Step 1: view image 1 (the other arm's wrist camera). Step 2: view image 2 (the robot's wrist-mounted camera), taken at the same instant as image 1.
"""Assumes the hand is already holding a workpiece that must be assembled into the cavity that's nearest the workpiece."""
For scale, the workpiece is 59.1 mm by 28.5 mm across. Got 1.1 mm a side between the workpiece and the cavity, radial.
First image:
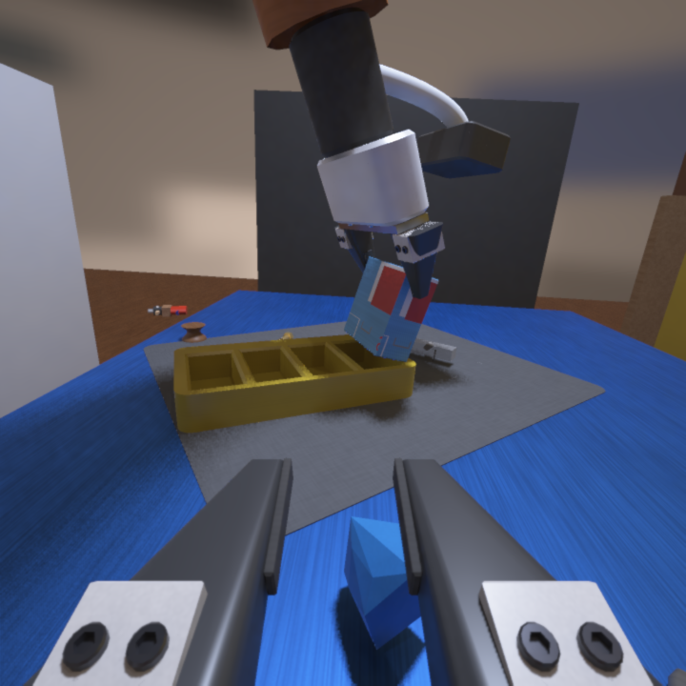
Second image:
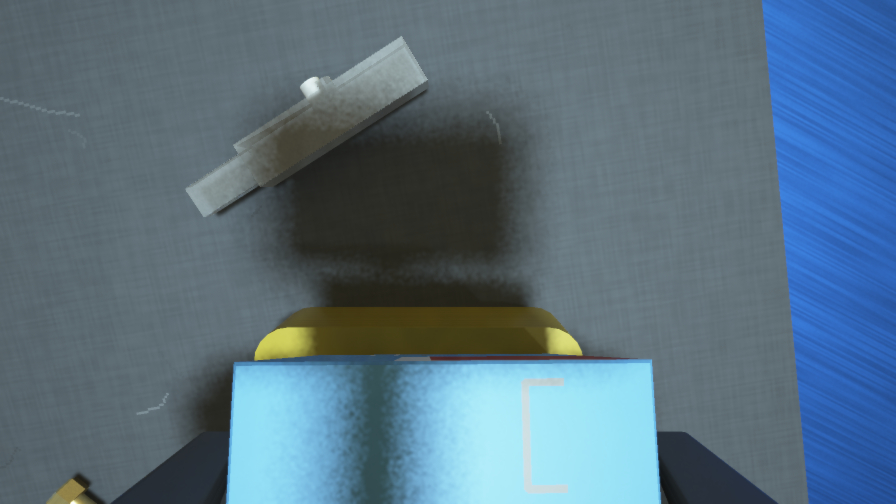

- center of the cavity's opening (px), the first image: x=365, y=352
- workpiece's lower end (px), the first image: x=372, y=345
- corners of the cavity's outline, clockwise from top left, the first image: x=333, y=342, x=365, y=339, x=402, y=363, x=365, y=368
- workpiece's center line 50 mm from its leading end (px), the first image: x=394, y=286
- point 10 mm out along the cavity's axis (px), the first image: x=366, y=340
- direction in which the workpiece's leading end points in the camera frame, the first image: [-0.32, 0.92, 0.22]
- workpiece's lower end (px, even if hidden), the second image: x=436, y=410
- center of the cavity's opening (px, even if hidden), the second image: x=437, y=426
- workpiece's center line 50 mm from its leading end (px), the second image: x=442, y=446
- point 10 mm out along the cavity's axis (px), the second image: x=437, y=444
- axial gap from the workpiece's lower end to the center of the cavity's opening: 5 mm
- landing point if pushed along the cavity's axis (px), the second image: x=436, y=403
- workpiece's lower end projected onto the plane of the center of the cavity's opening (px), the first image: x=372, y=351
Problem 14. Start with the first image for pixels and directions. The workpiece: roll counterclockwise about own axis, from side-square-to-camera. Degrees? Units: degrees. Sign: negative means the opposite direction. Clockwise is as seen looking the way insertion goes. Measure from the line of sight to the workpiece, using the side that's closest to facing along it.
+33
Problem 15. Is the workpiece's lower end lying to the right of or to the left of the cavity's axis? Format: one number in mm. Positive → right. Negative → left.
+6
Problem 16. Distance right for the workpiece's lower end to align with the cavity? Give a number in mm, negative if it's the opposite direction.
-6
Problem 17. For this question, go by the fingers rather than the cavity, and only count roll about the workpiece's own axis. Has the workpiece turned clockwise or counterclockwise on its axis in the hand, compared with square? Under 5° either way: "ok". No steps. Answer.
ok
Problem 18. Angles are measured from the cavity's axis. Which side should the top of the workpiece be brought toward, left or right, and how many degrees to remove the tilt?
Left, 15°
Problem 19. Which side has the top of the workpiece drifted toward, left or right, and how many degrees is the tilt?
Right, 15°
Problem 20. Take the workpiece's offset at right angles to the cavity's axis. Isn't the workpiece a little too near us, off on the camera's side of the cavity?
No
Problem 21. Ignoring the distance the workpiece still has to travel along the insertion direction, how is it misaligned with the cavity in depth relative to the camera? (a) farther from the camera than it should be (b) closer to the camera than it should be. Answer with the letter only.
a
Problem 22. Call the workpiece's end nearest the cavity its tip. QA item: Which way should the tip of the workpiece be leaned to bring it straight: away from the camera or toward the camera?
The tip should be leaned 6° away from the camera.
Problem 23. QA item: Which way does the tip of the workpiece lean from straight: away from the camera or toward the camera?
The tip leans 6° toward the camera.
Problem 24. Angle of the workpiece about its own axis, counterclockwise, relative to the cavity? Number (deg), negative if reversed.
0
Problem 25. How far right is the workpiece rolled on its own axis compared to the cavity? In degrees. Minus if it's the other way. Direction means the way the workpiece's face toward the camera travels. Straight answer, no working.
0
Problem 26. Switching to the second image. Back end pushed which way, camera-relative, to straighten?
Away from the camera.
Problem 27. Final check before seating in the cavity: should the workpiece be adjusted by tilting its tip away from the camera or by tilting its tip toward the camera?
It should be adjusted by tilting its tip 16° toward the camera.
